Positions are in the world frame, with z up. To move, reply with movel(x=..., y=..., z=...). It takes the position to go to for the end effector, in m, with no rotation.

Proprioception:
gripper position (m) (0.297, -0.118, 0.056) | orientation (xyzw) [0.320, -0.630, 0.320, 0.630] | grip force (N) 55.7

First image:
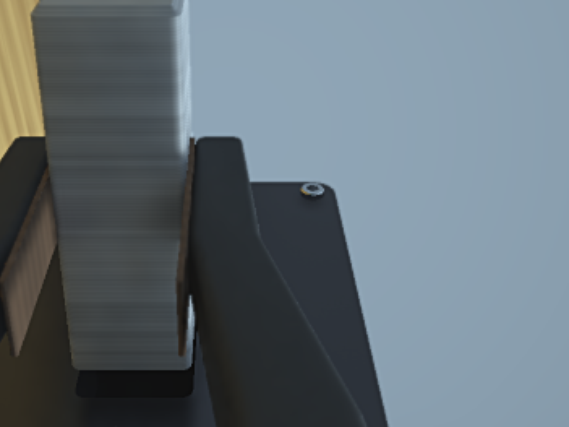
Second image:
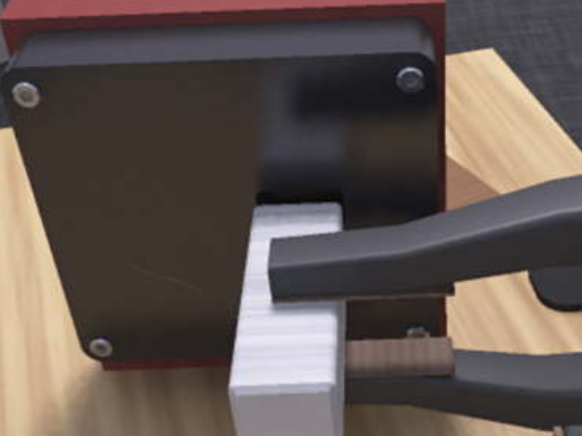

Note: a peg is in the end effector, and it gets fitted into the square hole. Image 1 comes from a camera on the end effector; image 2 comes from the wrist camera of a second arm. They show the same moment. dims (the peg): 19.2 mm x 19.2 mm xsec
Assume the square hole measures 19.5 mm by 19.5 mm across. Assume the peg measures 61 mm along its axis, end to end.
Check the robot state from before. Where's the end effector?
(0.297, -0.118, 0.056)

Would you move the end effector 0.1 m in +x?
movel(x=0.397, y=-0.118, z=0.056)

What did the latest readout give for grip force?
55.7 N
